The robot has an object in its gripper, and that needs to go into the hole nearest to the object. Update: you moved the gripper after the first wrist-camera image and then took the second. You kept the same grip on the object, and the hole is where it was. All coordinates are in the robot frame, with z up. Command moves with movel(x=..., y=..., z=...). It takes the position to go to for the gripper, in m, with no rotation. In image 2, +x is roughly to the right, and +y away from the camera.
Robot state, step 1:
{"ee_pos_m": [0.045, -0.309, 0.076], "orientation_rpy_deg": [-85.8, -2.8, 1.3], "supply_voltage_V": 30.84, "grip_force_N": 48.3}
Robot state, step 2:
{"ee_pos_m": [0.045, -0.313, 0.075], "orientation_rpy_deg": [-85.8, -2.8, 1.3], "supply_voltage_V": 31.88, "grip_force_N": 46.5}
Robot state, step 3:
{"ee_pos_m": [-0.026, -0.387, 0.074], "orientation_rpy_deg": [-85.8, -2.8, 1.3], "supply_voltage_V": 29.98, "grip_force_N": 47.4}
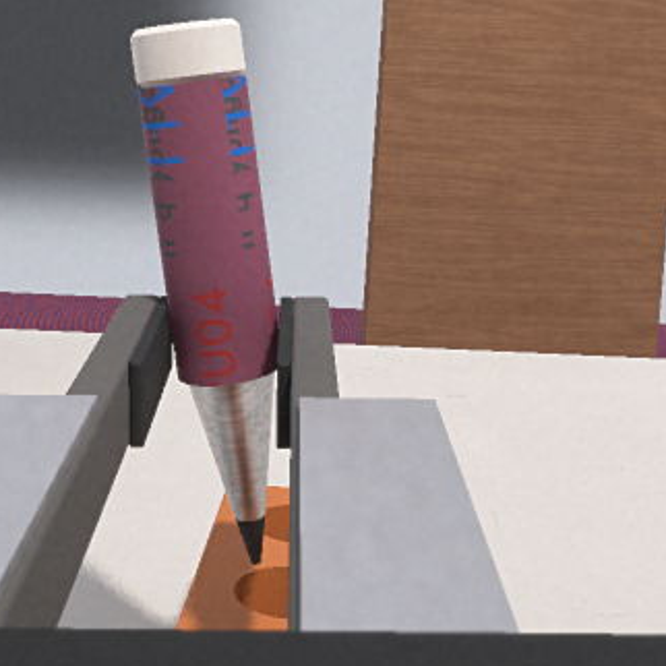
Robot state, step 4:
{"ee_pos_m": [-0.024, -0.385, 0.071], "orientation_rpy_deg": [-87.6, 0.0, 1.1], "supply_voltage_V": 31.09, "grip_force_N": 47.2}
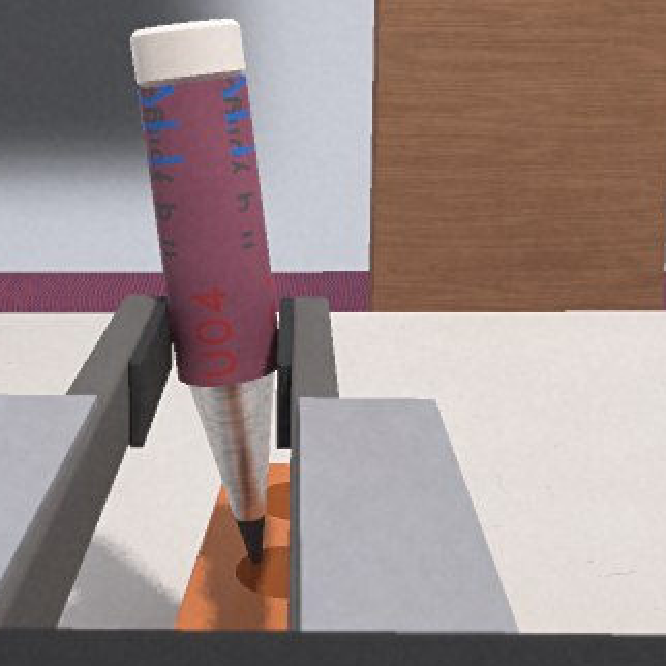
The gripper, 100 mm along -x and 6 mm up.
movel(x=-0.124, y=-0.385, z=0.077)
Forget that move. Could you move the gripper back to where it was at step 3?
movel(x=-0.026, y=-0.387, z=0.074)
